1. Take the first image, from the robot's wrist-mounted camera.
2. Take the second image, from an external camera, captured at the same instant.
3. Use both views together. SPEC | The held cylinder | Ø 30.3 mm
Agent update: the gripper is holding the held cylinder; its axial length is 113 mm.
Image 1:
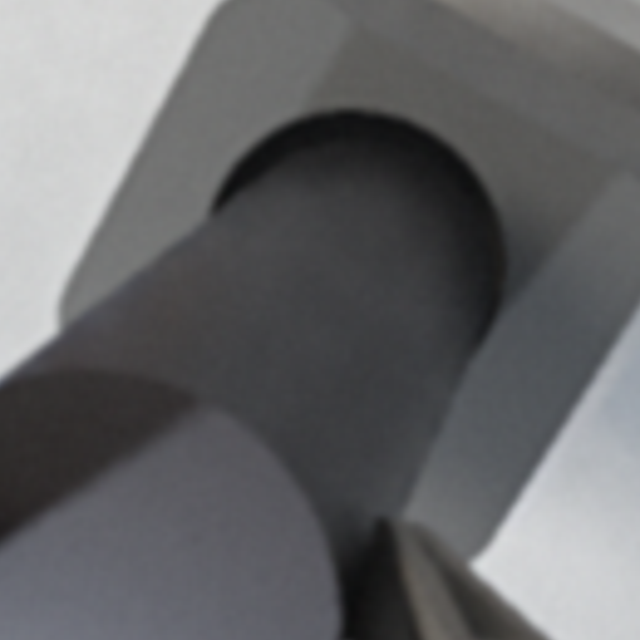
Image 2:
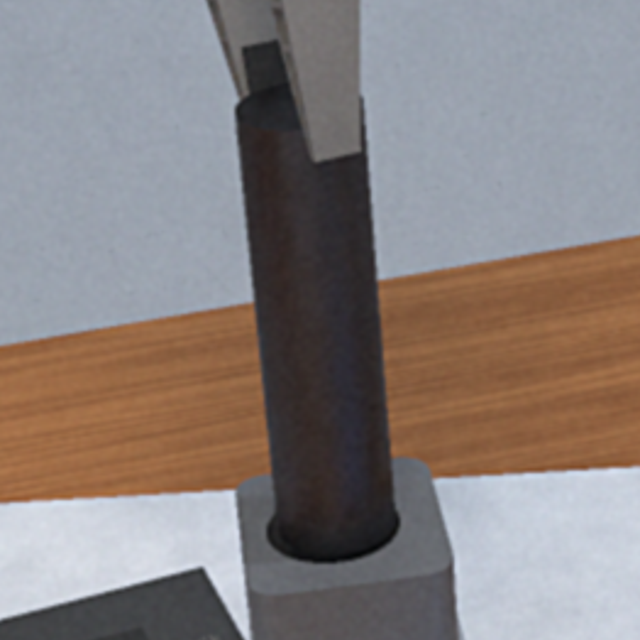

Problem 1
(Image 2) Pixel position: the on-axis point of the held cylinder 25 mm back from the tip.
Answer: [328, 436]
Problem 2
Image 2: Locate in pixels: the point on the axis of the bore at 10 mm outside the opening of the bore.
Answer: [330, 492]
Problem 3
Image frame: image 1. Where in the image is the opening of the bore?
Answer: [351, 261]
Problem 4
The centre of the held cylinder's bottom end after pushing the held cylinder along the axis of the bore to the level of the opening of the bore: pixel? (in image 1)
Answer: [357, 275]
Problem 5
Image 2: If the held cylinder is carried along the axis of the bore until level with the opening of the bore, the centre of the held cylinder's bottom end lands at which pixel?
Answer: [336, 523]
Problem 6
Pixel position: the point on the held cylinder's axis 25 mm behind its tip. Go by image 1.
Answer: [321, 320]
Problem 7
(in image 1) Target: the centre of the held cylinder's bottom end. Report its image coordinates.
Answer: [356, 275]
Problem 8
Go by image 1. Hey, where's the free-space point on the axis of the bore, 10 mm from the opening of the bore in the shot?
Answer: [337, 277]
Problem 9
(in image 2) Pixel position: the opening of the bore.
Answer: [333, 526]
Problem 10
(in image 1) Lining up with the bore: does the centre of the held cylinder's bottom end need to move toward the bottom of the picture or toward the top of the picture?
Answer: up
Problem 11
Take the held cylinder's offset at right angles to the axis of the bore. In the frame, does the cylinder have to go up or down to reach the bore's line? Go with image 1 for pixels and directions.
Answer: It has to go up in the frame.
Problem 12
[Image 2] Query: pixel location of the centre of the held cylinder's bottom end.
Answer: [336, 522]
